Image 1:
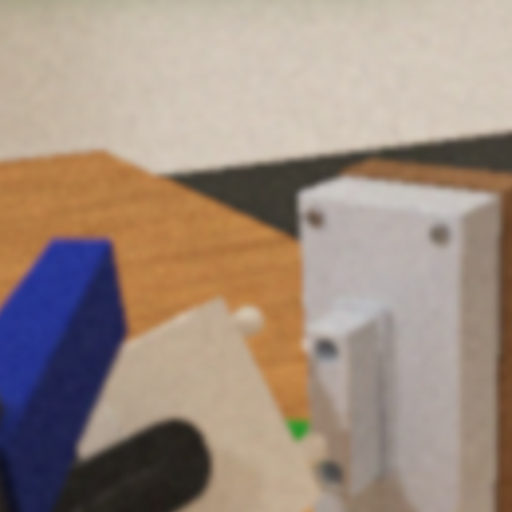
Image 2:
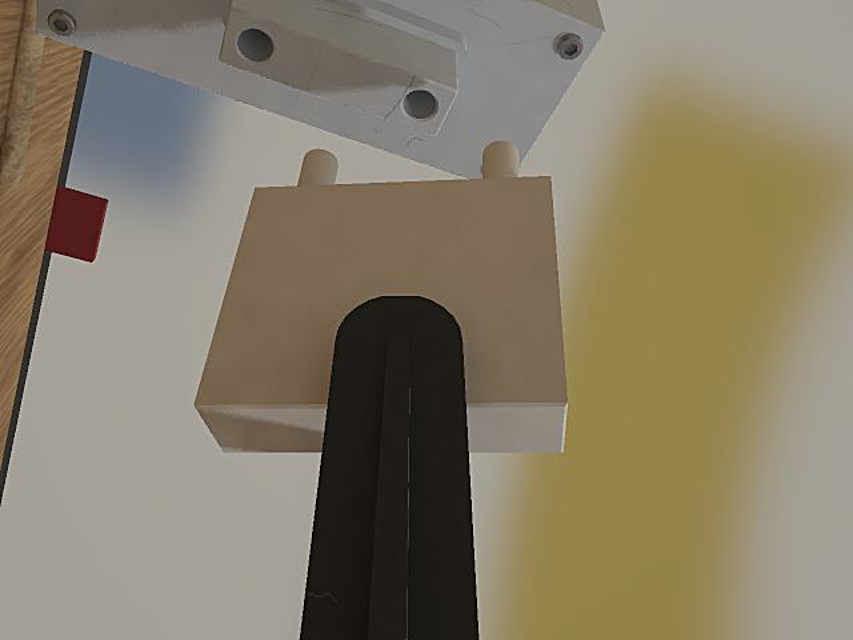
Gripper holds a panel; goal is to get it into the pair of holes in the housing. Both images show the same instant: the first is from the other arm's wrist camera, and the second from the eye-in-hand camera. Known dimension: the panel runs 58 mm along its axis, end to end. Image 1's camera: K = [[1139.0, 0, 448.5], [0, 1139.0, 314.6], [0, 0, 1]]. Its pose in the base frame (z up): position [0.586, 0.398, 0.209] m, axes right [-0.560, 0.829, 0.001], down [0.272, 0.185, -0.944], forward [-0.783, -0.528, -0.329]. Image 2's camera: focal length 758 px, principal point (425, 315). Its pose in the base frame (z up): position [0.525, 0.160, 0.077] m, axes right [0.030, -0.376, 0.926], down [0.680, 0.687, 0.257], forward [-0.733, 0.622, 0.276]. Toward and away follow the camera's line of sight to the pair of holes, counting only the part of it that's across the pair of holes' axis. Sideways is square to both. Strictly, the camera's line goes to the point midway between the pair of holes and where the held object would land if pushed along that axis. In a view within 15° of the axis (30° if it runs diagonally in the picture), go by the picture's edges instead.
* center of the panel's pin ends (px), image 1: (285, 382)
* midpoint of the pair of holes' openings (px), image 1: (328, 414)
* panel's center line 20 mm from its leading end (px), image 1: (236, 416)
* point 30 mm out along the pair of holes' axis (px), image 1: (257, 461)
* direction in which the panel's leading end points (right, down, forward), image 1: [0.41, -0.32, 0.86]
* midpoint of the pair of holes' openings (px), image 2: (340, 77)
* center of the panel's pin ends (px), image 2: (409, 156)
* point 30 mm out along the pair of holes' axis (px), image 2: (324, 175)
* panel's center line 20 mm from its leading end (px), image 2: (402, 234)
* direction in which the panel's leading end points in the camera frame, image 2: [0.05, -0.78, 0.62]
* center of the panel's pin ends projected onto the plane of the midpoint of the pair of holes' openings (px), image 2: (412, 102)
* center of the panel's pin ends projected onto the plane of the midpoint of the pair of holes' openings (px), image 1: (325, 358)

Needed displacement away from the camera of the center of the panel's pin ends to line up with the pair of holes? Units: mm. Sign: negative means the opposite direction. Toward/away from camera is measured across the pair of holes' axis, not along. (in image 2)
-4

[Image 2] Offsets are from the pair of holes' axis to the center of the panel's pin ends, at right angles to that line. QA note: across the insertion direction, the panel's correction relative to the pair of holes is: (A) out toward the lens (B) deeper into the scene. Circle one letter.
A

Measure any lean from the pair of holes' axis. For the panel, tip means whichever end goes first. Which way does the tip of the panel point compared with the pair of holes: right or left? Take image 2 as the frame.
Right

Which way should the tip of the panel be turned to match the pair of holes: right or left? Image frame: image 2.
Left

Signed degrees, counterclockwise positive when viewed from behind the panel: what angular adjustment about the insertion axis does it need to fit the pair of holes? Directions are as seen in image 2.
-28

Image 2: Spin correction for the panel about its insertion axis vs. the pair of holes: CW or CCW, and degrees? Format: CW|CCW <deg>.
CW 28

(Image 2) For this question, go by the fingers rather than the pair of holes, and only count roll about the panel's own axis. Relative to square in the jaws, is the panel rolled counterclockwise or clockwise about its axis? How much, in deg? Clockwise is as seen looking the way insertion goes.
5° counterclockwise

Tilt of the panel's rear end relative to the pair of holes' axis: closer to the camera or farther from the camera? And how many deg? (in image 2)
3° farther

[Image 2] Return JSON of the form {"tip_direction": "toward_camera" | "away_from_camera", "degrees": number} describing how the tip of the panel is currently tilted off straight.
{"tip_direction": "toward_camera", "degrees": 3}
